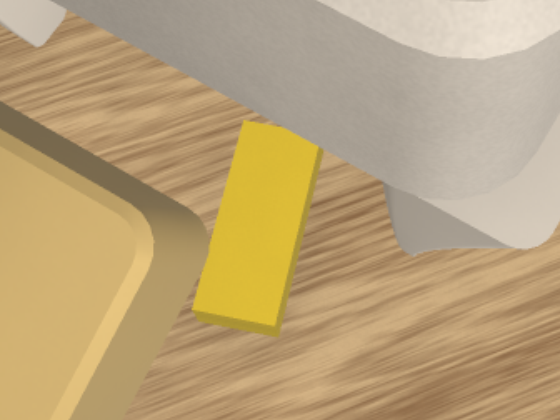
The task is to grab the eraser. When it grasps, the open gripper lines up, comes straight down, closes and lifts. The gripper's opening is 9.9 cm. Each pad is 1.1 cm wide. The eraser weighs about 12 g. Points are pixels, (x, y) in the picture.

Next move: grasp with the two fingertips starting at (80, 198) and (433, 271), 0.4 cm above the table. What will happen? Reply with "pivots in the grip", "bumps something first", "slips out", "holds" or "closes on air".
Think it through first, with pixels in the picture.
Way in: clear.
The fingers overlap it by 0.8 cm from their tips.
Width at the pads: 2.1 cm
Once gripped, the pads press on it head-on.
Weight: about 12 g
Center of mass: (260, 227), 0.2 cm horizontally from the middle of where it's gripped
The pads can hold that.
Answer: holds
